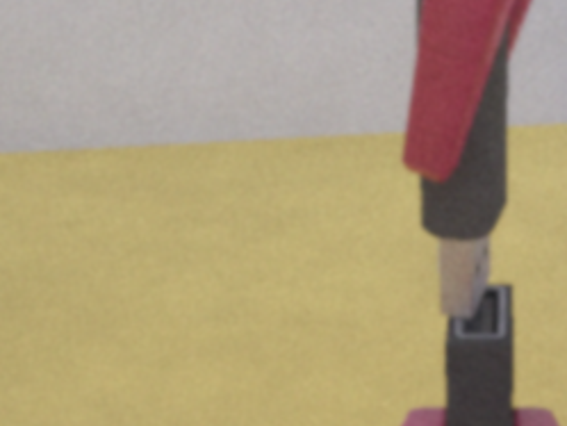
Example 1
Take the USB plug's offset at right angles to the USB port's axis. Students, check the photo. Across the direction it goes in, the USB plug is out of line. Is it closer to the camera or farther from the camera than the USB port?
Farther
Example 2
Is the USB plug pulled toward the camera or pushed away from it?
pushed
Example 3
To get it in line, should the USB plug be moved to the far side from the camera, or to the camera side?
To the camera side, 3.7 mm.
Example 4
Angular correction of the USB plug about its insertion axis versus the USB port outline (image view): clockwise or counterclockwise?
counterclockwise
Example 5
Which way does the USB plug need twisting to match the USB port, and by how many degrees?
Counterclockwise, 11°
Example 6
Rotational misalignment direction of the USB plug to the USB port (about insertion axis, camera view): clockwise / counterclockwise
clockwise
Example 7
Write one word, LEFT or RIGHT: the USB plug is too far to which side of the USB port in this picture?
LEFT
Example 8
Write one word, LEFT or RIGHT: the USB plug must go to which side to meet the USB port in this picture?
RIGHT
